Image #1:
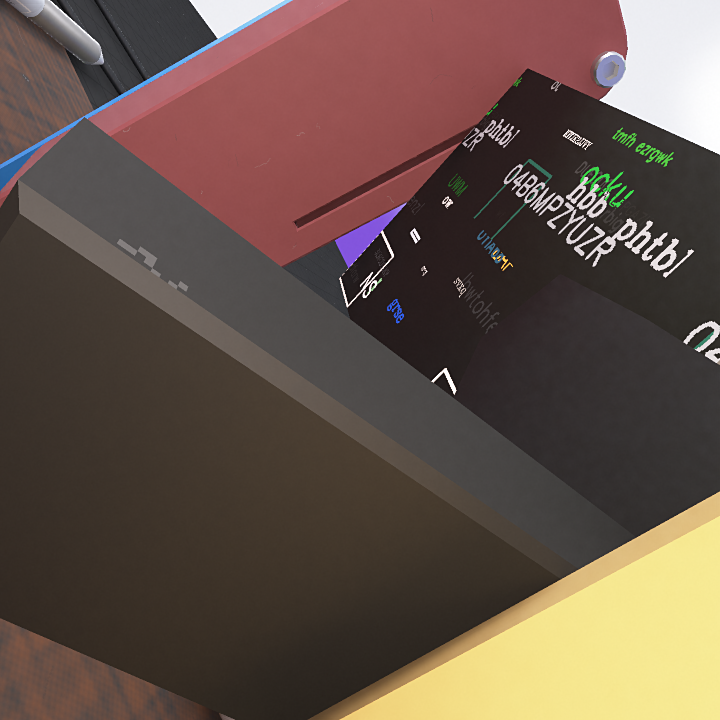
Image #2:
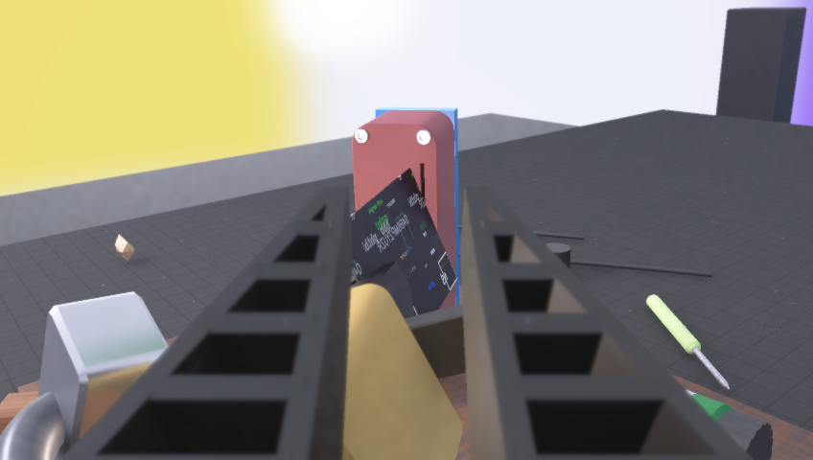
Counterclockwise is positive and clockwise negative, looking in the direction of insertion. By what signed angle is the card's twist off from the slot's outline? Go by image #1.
+22°

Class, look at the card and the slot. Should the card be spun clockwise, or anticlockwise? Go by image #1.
clockwise

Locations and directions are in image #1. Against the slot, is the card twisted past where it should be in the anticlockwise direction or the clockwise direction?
anticlockwise

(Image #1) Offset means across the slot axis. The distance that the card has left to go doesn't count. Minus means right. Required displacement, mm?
2.2 mm

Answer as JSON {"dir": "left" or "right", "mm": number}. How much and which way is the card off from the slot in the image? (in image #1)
{"dir": "right", "mm": 2.2}

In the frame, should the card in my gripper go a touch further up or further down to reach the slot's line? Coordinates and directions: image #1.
up
